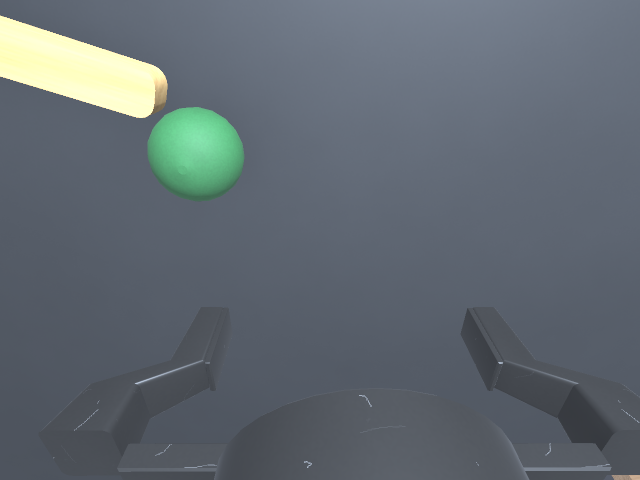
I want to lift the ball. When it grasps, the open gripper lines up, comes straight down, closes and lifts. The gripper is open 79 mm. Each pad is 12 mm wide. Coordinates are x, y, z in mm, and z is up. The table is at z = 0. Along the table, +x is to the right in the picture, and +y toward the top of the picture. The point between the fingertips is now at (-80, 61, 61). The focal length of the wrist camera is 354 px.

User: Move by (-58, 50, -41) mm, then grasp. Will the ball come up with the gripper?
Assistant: Yes.
